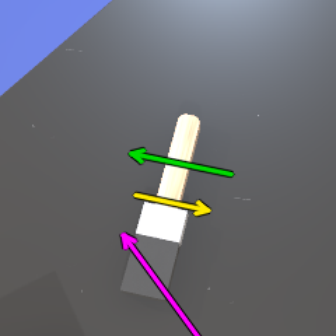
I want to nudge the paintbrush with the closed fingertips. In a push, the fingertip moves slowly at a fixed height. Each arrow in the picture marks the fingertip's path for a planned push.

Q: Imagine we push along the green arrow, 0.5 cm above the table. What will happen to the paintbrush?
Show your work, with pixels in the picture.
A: The push goes from (231, 174) to (131, 153).
In the picture, it goes mostly left.
The center of mass is at (165, 213).
The push's line passes above the center of mass.
Pushing left, above the center of mass, turns it counterclockwise.
Answer: It slides, and turns counterclockwise by about 35° (seen from above).
